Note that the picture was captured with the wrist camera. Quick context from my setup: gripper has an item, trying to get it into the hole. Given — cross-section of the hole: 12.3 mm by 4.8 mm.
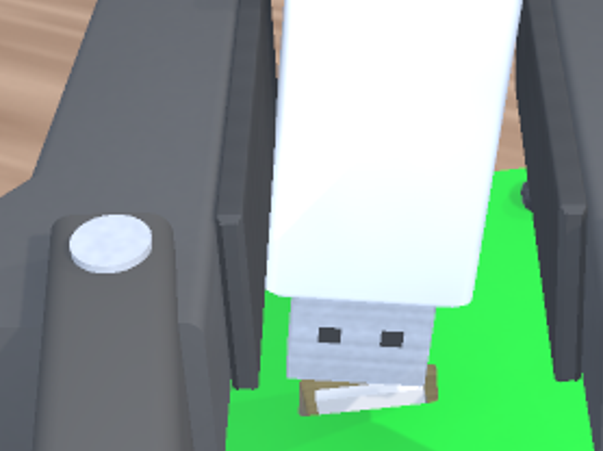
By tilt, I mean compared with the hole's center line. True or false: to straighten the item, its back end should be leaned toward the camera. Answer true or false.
false

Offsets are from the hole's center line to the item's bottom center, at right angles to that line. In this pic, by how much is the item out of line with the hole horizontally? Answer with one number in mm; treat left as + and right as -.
+0.7 mm

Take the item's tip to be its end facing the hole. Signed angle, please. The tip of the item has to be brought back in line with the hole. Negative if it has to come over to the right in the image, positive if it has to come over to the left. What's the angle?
-13°

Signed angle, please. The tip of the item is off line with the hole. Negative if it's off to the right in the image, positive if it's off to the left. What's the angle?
13°

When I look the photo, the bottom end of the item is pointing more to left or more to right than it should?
left
